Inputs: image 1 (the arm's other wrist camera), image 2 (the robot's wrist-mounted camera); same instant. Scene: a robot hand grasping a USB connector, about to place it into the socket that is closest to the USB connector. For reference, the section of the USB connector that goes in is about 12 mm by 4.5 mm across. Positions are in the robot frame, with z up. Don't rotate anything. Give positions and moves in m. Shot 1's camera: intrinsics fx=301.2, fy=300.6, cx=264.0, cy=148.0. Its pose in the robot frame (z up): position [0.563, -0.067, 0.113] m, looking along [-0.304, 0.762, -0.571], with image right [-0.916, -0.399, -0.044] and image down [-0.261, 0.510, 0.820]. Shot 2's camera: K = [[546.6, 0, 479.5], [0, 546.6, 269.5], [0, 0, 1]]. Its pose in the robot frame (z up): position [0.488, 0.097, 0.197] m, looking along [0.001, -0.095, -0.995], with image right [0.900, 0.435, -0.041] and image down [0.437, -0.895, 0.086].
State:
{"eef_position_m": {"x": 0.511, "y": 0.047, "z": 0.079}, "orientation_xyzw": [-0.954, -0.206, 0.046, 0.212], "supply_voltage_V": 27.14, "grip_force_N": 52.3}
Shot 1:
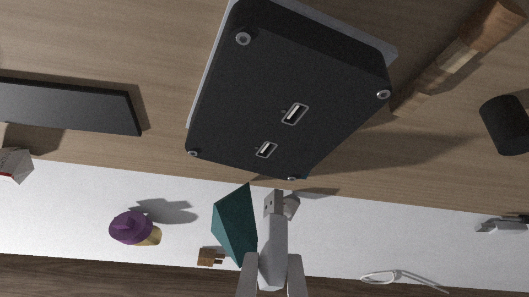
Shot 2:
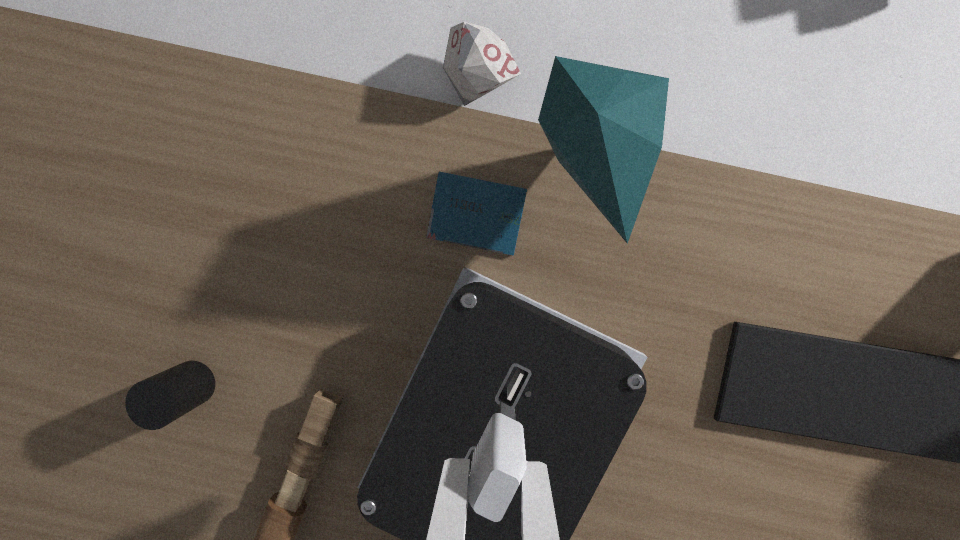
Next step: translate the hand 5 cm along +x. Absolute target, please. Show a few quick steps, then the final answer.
Now at {"x": 0.511, "y": 0.047, "z": 0.079}
Move by {"x": 0.050, "y": 0.000, "z": 0.000}
x: 0.511 + 0.050 = 0.561
y: 0.047 + 0.000 = 0.047
z: 0.079 + 0.000 = 0.079
Answer: {"x": 0.561, "y": 0.047, "z": 0.079}
